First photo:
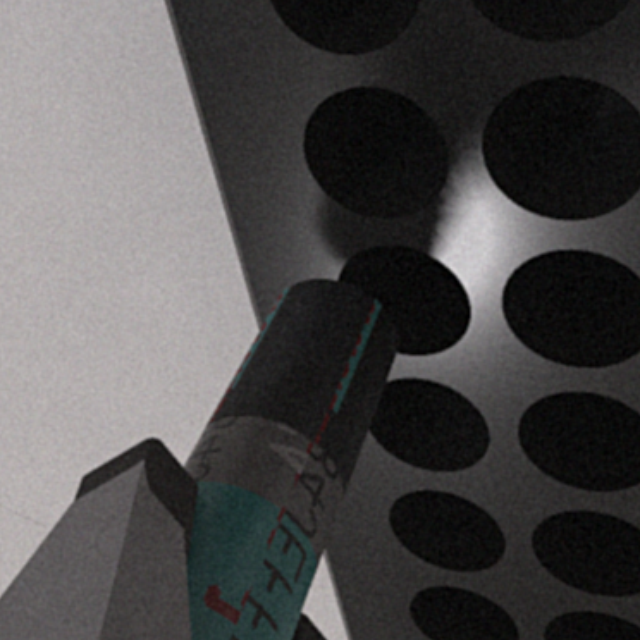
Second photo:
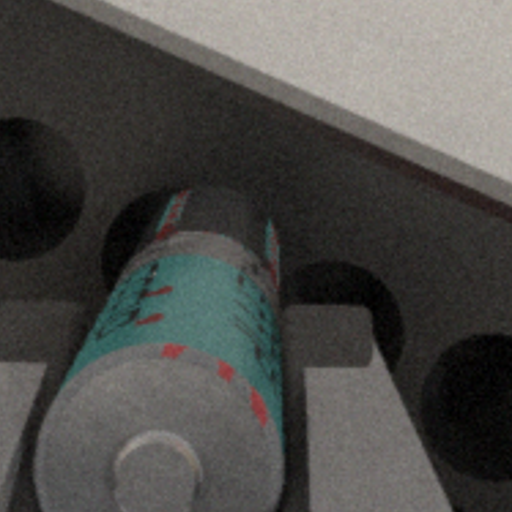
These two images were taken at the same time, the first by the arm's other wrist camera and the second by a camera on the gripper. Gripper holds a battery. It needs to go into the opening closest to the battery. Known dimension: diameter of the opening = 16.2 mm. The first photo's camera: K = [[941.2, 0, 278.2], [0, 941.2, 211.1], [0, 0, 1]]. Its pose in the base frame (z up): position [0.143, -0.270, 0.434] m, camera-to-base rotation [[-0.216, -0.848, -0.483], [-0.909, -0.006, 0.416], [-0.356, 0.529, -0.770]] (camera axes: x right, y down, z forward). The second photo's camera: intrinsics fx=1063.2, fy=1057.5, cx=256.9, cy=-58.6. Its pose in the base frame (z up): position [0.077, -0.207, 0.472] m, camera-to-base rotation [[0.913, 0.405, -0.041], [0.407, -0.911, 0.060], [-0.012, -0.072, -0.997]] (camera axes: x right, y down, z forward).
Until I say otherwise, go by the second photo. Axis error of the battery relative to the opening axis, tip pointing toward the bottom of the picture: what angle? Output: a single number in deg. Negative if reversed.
-1
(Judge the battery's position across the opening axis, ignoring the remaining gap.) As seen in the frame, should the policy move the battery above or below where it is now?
Below
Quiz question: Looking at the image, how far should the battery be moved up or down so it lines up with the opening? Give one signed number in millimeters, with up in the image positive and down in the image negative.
-3 mm
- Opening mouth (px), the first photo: [402, 302]
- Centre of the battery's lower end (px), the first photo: [335, 329]
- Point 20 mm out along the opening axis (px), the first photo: [351, 422]
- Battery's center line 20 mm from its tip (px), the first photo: [272, 464]
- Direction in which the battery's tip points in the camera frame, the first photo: [0.34, -0.52, 0.78]
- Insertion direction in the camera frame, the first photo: [0.36, -0.53, 0.77]
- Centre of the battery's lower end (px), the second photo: [210, 254]
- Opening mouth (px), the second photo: [172, 260]
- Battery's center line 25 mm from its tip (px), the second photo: [191, 331]
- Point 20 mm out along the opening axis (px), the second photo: [152, 309]
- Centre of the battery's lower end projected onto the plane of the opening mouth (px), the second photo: [215, 235]
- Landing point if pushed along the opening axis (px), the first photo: [360, 278]
